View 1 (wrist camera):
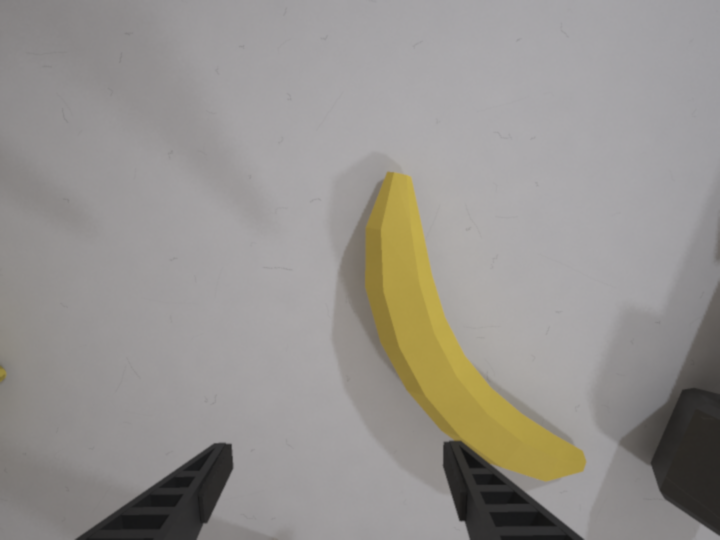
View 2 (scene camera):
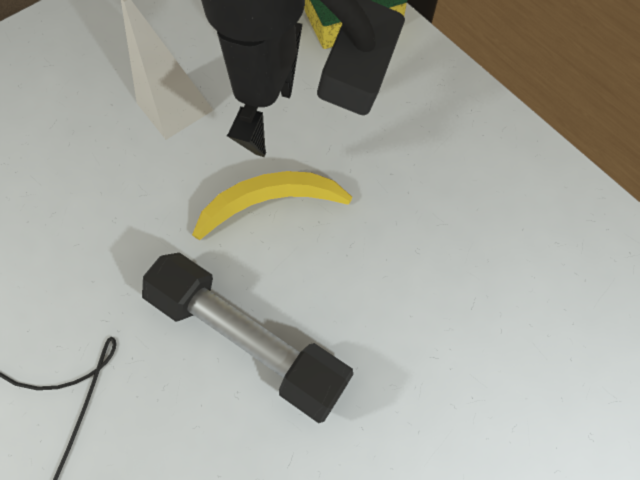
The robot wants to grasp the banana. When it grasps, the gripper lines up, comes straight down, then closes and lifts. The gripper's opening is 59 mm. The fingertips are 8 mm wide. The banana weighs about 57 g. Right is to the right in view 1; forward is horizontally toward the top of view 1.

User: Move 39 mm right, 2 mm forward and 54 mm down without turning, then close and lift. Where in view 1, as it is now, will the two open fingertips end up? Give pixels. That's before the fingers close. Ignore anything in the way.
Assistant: (369, 368) and (512, 367)

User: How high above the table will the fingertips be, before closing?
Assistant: 9 mm

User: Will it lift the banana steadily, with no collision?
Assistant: Yes

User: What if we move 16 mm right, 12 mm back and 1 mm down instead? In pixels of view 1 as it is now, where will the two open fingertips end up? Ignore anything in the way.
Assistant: (290, 489) and (494, 487)

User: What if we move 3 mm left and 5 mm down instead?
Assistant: (228, 444) and (429, 442)
